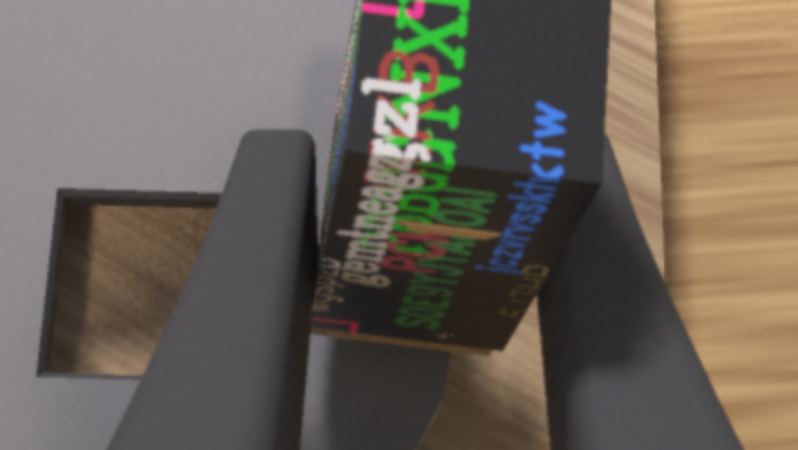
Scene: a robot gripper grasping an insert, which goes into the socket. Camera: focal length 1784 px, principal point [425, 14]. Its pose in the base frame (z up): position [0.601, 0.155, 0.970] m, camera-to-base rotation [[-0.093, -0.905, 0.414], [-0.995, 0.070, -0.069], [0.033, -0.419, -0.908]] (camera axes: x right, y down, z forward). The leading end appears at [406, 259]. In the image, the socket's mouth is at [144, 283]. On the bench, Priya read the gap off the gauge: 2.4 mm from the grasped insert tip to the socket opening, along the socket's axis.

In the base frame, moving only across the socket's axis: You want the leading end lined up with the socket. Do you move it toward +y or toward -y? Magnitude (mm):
23.6 mm +y
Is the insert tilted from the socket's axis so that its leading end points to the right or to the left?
Left
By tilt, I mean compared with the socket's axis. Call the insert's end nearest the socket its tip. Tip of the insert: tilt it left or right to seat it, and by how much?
Right by 5°
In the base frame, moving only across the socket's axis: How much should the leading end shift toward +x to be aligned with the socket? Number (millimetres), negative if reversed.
0.5
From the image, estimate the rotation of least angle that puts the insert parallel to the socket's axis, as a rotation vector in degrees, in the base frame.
[-5, -1, 0]
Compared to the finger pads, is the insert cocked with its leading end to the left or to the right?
Left
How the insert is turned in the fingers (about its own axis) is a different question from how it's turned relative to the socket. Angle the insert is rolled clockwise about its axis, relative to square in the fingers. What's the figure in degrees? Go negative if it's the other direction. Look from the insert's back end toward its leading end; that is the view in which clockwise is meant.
5
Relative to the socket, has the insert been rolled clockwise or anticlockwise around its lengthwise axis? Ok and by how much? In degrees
4 degrees clockwise
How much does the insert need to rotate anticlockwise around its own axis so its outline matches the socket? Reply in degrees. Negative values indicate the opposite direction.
4
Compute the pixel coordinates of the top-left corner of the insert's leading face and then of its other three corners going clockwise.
[331, 169], [497, 190], [484, 353], [311, 332]
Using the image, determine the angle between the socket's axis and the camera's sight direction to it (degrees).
18
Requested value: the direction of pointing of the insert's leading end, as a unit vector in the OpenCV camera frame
[-0.12, 0.43, 0.89]
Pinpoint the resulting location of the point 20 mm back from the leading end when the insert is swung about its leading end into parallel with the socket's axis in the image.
[412, 186]
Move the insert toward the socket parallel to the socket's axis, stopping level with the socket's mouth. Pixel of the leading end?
[405, 267]
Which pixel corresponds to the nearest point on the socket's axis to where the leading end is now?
[141, 275]
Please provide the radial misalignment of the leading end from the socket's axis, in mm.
23.6
